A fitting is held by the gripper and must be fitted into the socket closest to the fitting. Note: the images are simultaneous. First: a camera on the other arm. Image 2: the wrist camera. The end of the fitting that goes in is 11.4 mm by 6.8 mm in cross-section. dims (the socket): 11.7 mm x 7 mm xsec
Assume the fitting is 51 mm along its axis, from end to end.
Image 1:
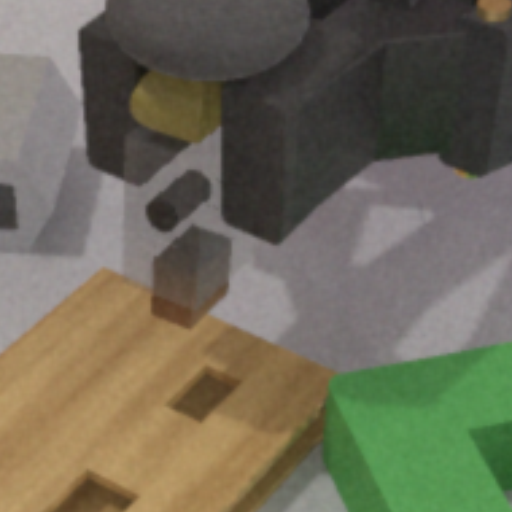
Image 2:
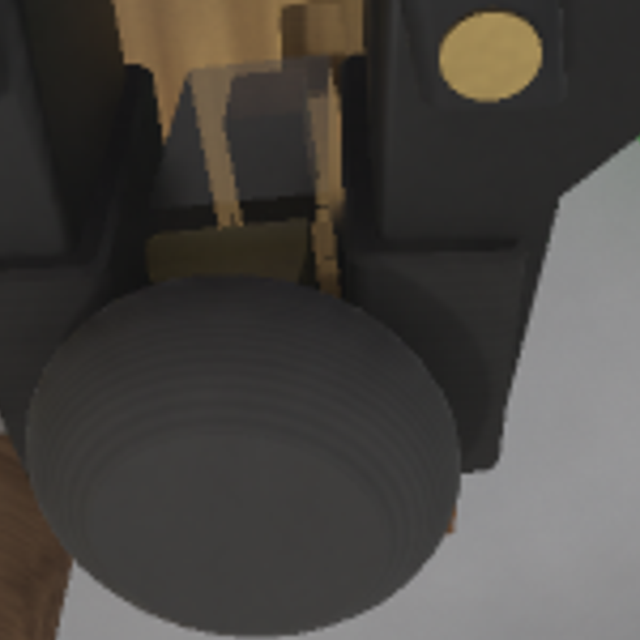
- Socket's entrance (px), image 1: (203, 393)
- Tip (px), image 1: (189, 305)
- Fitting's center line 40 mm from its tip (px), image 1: (204, 53)
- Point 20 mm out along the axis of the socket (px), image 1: (204, 292)
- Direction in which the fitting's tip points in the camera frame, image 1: [-0.06, 0.72, 0.70]
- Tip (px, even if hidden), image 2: (277, 122)
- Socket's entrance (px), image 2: (312, 51)
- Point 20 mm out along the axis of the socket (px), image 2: (310, 152)
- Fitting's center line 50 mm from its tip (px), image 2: (238, 527)
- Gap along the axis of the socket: 15.6 mm
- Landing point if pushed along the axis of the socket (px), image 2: (283, 47)
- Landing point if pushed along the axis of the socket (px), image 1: (189, 382)
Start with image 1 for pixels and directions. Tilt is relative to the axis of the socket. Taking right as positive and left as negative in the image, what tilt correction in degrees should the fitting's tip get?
3°
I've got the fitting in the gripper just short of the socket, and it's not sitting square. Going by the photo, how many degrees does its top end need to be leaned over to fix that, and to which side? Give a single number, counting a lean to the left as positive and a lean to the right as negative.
3°
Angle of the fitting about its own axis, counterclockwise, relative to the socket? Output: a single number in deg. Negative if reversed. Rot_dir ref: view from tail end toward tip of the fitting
4
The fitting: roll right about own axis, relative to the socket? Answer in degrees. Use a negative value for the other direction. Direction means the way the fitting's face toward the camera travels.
4
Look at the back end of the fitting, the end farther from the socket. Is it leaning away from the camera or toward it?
Away
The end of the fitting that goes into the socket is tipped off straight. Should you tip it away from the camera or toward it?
away
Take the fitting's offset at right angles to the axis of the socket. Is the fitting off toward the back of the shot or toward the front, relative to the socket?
Toward the back
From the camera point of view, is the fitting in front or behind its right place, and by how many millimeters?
Behind, 2.4 mm
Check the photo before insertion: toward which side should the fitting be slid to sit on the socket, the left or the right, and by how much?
The right, 2.2 mm
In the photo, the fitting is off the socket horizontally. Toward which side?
The left side
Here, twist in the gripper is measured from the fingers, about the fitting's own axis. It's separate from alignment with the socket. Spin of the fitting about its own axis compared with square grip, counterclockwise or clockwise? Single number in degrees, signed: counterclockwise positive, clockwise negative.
4
